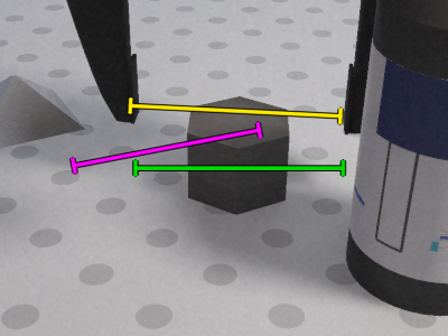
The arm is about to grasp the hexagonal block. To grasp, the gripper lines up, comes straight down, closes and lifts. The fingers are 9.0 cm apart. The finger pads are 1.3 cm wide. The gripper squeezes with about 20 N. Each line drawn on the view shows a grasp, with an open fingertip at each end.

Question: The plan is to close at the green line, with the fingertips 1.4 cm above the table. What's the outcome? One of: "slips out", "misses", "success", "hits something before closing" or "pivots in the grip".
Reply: success
